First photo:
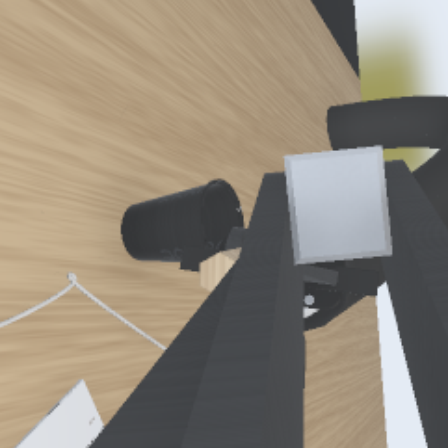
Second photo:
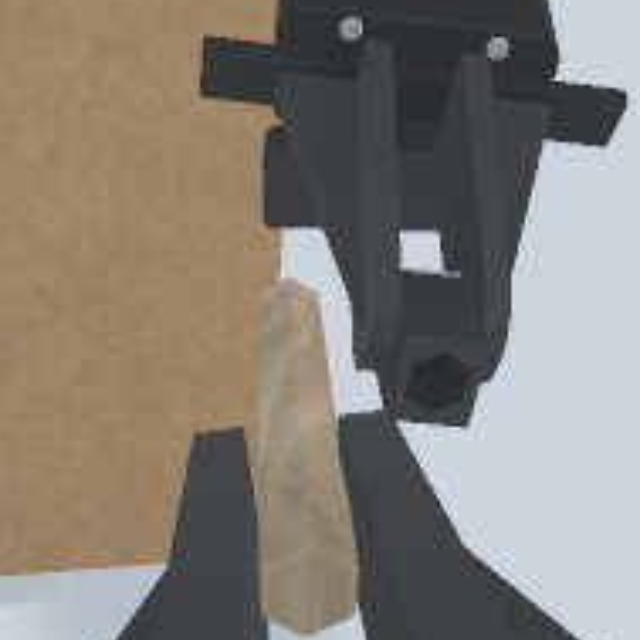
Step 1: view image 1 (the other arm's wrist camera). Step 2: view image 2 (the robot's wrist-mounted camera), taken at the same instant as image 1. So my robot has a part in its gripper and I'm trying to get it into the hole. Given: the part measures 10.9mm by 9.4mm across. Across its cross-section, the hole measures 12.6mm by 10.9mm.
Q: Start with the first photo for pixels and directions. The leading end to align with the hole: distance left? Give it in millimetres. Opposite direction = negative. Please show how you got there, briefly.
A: Leading end at (219, 274), hole at (335, 200)
Gap along the axis ≈ 7.5 mm
Pushed straight in, it lands at (212, 280)
Its miss has a component of 123.7 px left
Scale that way ≈ 4.43 px/mm
Offset = 123.7 / 4.43 = 27.9 mm
So: -27.9
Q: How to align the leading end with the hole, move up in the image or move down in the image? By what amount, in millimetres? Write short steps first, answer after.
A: Leading end at (219, 274), hole at (335, 200)
Gap along the axis ≈ 7.5 mm
Pushed straight in, it lands at (212, 280)
Its miss has a component of 79.5 px down in the image
Scale that way ≈ 4.42 px/mm
Offset = 79.5 / 4.42 = 18.0 mm
So: 18.0 mm up
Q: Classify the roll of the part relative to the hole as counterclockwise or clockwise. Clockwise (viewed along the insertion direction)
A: counterclockwise
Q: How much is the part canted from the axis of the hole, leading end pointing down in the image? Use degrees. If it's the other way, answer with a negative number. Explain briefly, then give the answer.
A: Leading end at (219, 274)
10 mm back along its center line: (227, 271)
If it were straight, that would be at (227, 268)
The difference has a component of 2.9 px down in the image
At about 3.82 px/mm, that's 2.9 / 3.82 = 0.8 mm
Its rear end leans asin(0.8 / 10) = 5° that way, so its leading end points up in the image
So: -5
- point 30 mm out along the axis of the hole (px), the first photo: (334, 198)
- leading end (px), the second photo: (288, 308)
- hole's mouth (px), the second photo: (437, 384)
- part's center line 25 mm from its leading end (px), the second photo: (292, 369)
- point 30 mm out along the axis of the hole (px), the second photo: (466, 477)
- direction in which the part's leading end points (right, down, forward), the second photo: [-0.01, -0.52, 0.86]
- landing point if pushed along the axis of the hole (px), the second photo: (287, 289)
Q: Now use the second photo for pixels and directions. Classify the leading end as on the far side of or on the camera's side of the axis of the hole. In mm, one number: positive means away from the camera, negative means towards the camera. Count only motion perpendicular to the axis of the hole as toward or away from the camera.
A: -24.4
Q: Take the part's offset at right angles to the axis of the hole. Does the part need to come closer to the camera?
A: No.
